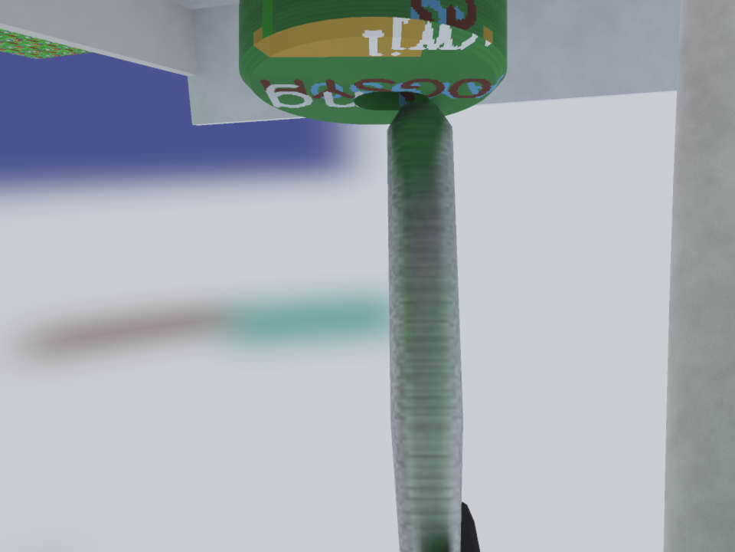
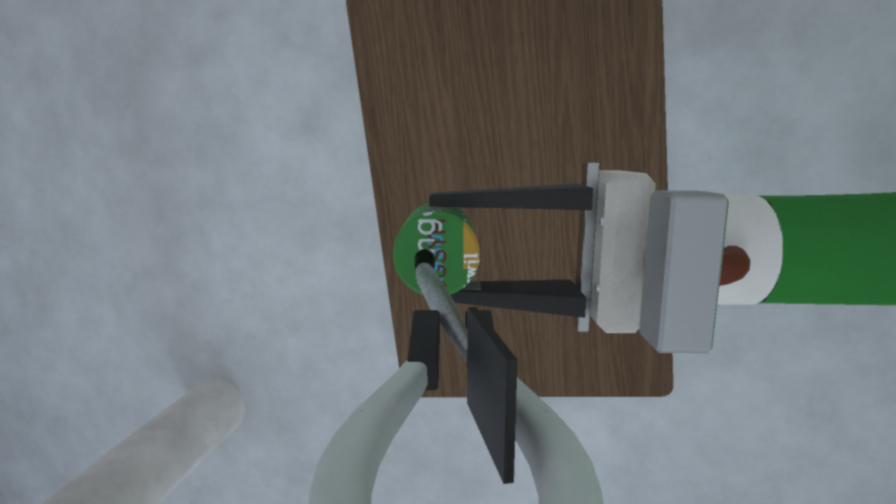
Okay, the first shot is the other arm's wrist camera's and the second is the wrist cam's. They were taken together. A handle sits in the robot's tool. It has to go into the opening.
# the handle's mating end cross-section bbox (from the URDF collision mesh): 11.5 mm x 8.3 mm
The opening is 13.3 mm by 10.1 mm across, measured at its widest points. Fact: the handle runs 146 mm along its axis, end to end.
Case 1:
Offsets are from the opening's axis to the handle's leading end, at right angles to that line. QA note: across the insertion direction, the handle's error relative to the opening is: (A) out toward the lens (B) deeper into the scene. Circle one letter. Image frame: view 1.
B
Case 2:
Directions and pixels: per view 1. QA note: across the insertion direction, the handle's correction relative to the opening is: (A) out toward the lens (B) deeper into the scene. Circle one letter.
A
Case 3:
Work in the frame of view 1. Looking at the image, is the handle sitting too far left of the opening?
No
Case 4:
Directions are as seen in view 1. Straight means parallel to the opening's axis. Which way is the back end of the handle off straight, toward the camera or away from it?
Toward the camera, by 10°.
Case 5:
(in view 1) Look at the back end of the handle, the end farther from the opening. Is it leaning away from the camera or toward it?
Toward it
